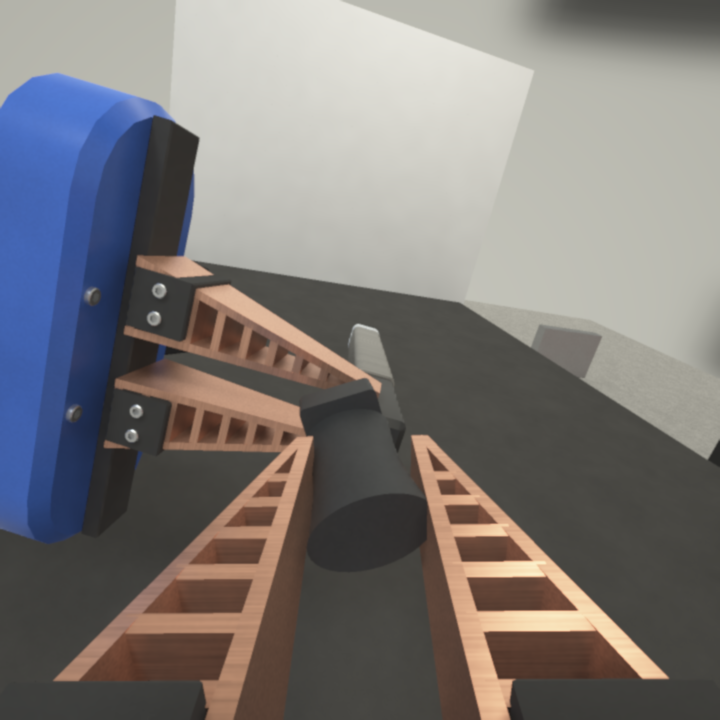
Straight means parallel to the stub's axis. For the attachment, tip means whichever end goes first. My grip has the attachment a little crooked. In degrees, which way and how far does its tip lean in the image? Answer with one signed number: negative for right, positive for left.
6°

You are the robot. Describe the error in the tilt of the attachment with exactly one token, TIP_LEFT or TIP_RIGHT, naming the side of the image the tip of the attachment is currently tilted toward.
TIP_LEFT

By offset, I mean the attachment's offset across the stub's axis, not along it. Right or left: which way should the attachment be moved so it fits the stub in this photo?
right

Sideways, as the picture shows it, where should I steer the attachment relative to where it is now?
Further right

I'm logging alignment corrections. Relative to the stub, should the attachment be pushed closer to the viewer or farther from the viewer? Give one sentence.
It should be pushed farther from the viewer.

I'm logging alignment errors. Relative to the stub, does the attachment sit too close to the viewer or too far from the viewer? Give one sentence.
It sits too close to the viewer.

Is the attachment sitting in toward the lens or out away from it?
in

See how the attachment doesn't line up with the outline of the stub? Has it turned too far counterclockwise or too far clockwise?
counterclockwise

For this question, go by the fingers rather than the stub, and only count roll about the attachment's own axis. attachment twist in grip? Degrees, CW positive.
-14°

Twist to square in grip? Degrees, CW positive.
+14°

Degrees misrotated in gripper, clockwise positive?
-14°
